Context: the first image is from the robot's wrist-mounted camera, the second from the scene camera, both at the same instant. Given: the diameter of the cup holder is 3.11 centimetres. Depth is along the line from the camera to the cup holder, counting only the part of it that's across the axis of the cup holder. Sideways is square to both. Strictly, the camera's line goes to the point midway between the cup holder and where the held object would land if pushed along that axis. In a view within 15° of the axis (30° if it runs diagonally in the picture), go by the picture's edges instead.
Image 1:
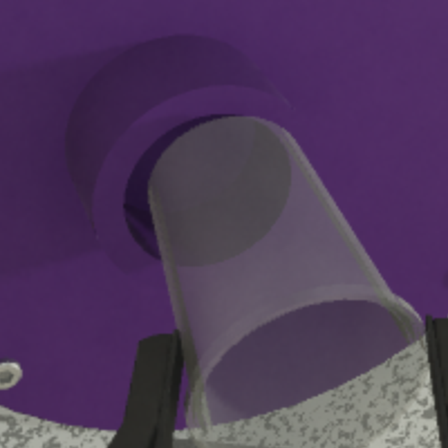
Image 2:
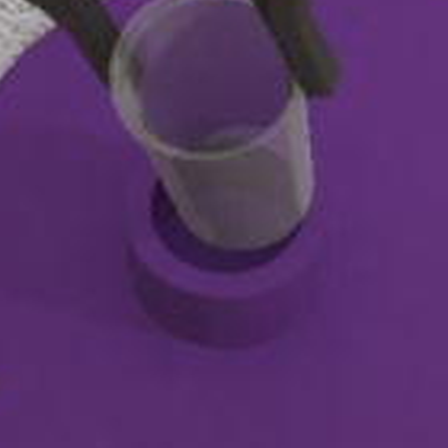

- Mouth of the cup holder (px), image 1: [210, 192]
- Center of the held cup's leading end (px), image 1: [227, 181]
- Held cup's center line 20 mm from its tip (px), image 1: [258, 256]
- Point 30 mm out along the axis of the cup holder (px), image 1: [269, 286]
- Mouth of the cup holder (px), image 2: [227, 205]
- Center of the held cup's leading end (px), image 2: [243, 186]
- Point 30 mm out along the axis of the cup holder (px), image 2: [224, 124]
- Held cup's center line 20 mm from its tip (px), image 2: [230, 141]
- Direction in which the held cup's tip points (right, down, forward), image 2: [0.14, 0.33, 0.93]
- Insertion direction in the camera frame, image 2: [0.02, 0.42, 0.91]
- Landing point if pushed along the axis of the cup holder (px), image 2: [243, 194]
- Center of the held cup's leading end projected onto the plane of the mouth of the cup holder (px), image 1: [221, 172]
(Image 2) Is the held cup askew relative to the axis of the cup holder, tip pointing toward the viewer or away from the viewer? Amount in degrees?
5° away
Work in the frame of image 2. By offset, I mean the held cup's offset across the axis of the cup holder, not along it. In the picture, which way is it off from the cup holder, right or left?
right
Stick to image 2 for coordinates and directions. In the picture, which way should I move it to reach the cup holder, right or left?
left
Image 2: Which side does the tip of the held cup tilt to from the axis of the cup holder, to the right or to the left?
Right
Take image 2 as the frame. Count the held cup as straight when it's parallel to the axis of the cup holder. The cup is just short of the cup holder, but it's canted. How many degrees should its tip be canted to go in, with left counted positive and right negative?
+7°
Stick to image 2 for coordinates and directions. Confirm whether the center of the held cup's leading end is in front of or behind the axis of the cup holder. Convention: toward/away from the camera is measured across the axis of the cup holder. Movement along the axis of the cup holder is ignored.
Behind
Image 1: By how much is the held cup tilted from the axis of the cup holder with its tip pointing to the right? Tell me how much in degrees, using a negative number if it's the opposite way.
+7
